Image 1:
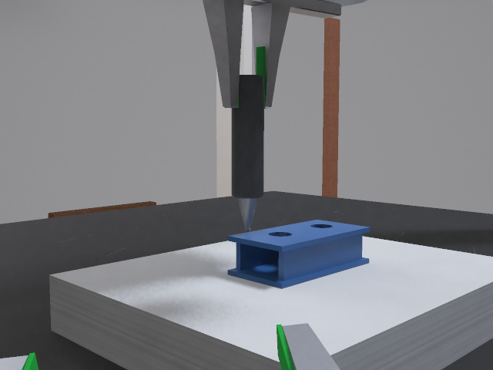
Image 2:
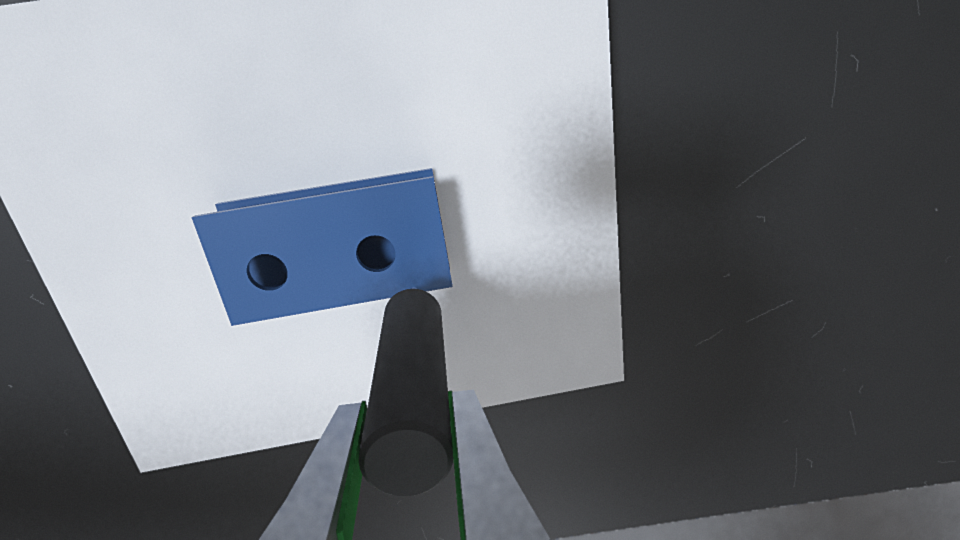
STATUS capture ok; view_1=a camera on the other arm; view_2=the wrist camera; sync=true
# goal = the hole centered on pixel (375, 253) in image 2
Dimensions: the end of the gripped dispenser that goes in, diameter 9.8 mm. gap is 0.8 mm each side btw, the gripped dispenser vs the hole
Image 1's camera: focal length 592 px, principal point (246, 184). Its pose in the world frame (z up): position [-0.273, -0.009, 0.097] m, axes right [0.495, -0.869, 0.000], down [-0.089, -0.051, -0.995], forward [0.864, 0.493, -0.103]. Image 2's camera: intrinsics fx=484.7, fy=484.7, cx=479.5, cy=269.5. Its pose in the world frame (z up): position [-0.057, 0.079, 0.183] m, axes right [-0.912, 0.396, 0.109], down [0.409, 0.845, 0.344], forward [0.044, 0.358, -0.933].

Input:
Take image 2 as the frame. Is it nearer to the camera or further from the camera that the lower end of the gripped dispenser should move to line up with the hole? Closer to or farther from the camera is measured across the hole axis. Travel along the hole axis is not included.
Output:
nearer
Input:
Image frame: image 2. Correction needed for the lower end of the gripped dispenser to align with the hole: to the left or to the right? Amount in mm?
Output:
12.7 mm left
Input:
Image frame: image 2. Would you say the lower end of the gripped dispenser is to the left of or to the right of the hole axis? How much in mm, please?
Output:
12.7 mm right
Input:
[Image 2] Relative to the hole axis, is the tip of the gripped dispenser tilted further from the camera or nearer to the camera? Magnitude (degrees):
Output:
0°
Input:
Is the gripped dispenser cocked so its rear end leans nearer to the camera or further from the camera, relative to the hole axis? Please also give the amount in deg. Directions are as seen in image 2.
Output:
0°
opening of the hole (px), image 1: (280, 234)
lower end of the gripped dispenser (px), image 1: (247, 230)
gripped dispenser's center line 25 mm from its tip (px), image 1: (247, 178)
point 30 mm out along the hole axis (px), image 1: (280, 171)
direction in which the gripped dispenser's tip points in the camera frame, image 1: [0.00, 0.99, 0.10]
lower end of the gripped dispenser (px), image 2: (414, 290)
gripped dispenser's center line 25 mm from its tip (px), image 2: (412, 328)
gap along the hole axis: 1.3 mm
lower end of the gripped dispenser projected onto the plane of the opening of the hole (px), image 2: (414, 288)
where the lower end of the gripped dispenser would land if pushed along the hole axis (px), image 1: (247, 233)
